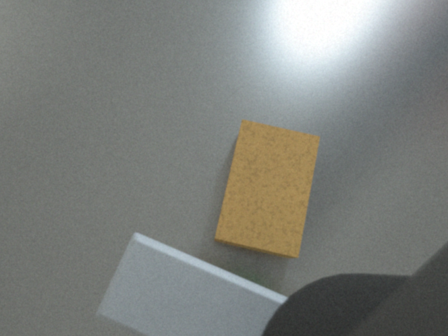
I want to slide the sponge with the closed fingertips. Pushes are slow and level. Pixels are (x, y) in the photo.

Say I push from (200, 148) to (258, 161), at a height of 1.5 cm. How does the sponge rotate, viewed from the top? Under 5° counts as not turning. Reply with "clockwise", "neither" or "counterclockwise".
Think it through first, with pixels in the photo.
In the photo, it goes mostly right.
The center of mass is at (266, 189).
The push's line passes above the center of mass.
Pushing right, above the center of mass, turns it clockwise.
Answer: clockwise
